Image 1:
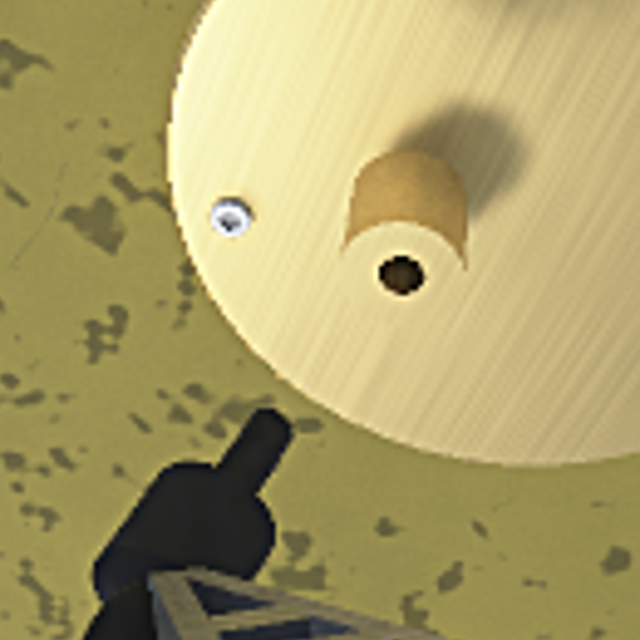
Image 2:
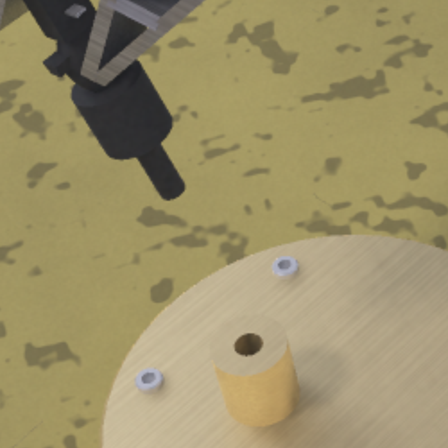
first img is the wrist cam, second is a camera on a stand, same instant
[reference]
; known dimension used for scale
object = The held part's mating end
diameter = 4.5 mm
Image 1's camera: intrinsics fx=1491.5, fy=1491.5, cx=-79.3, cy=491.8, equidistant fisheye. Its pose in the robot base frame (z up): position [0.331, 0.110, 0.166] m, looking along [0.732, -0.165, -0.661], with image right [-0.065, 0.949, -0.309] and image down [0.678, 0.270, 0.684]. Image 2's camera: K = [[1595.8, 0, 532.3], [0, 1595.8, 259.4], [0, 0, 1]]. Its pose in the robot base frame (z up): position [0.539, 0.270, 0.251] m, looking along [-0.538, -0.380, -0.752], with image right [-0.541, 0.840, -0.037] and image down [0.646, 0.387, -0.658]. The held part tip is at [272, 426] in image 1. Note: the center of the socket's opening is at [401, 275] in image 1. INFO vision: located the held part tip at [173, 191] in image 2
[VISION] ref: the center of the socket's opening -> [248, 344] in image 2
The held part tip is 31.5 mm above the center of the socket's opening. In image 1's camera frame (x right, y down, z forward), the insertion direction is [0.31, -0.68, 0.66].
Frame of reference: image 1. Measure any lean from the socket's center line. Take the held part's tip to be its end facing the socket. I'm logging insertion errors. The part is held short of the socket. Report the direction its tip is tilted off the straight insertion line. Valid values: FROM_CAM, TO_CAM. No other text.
TO_CAM

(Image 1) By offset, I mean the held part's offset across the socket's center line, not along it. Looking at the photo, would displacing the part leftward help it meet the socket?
No

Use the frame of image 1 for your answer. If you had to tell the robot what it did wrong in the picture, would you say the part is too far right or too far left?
I'd say it's too far left.

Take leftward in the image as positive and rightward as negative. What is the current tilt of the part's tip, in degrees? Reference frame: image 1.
-15.6°

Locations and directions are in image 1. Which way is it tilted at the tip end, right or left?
right

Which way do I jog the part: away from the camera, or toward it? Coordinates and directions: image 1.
away
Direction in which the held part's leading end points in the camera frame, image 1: [0.55, -0.63, 0.54]
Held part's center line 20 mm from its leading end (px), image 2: [117, 99]
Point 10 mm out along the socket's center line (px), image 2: [238, 308]
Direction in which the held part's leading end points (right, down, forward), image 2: [0.29, 0.69, 0.66]
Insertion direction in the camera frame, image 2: [0.04, 0.66, 0.75]
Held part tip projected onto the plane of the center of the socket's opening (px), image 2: [209, 312]
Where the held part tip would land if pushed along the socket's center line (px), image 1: [312, 234]

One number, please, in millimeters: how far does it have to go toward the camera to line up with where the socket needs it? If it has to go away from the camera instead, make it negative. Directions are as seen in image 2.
+10 mm

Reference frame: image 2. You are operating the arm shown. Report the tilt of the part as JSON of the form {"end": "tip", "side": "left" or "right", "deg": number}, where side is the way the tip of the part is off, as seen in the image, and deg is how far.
{"end": "tip", "side": "right", "deg": 12.4}

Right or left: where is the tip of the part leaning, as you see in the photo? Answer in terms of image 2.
right
